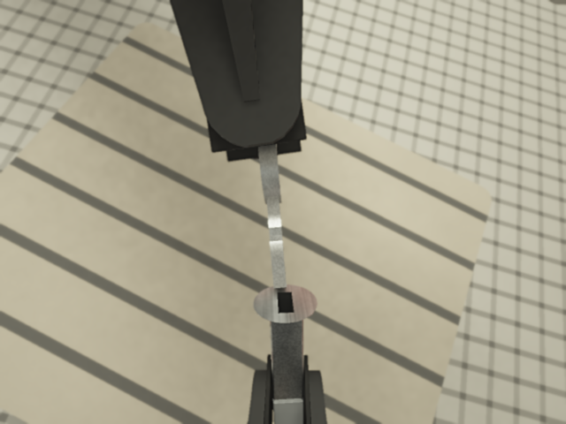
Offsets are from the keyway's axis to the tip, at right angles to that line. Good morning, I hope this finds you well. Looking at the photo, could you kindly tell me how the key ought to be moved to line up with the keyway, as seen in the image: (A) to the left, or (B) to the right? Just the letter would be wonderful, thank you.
B
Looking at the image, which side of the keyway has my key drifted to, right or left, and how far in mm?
Left, 0.9 mm
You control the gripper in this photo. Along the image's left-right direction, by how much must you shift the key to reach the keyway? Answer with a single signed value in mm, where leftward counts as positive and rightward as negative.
-0.9 mm
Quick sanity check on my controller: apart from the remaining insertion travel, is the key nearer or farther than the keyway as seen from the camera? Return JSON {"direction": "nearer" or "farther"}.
{"direction": "farther"}
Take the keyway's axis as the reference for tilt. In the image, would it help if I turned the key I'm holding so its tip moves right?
No
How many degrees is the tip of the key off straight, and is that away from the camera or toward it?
36°, toward the camera
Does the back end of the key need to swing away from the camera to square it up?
No
